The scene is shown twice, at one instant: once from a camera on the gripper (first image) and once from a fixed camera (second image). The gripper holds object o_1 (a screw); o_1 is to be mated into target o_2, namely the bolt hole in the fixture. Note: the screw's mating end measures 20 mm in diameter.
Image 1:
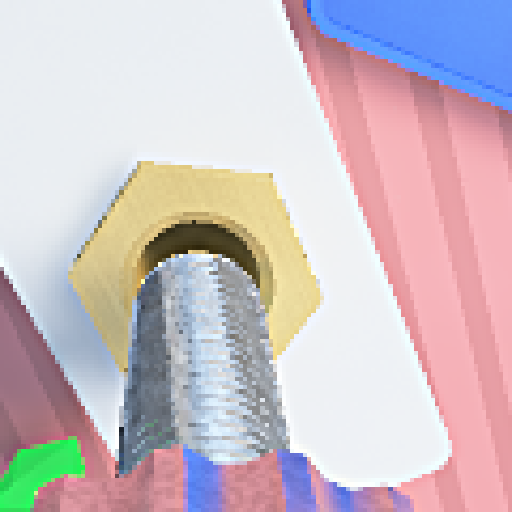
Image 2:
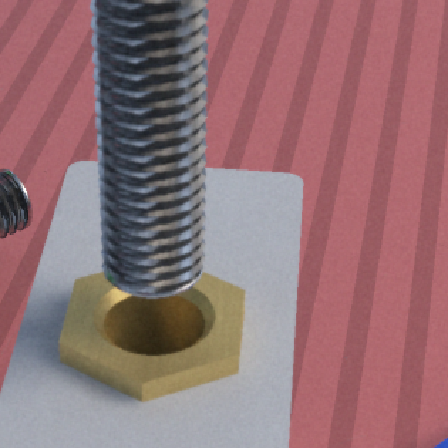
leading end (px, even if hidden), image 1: [198, 314]
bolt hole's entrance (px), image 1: [197, 288]
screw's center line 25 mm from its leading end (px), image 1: [201, 381]
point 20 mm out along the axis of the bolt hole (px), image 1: [199, 334]
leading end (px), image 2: [153, 269]
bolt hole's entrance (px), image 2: [154, 315]
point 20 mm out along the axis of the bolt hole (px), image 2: [153, 233]
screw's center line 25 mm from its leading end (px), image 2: [151, 159]
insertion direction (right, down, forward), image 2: [-0.02, 0.76, 0.65]
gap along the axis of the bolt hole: 11.6 mm
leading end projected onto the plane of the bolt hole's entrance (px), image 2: [154, 315]
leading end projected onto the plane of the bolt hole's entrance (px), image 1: [197, 288]
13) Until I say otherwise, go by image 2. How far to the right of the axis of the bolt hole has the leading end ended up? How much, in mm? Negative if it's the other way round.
0.0
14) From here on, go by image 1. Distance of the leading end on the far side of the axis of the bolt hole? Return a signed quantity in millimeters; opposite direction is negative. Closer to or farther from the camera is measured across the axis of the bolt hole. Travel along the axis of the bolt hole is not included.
0.0
